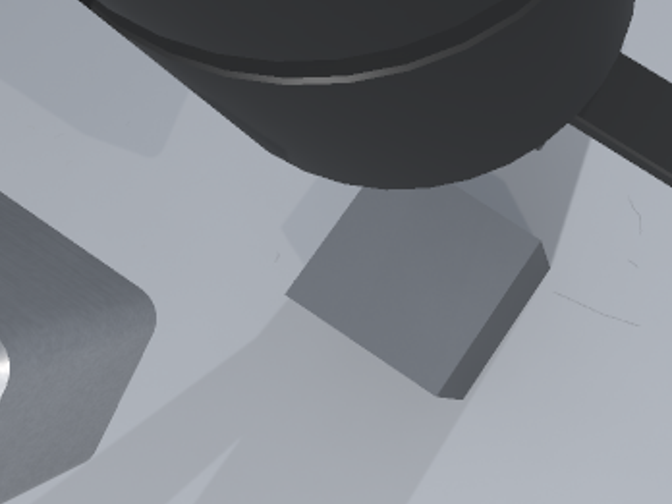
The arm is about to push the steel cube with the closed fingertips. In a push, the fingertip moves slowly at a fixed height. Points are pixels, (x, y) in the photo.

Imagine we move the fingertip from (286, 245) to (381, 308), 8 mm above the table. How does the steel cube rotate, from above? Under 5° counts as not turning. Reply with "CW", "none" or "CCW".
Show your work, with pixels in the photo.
In the photo, it goes mostly right.
The center of mass is at (429, 280). Projected to the push's height, it's at (437, 286).
The push's line passes below the center of mass.
Pushing right, below the center of mass, turns it counterclockwise.
Answer: CCW
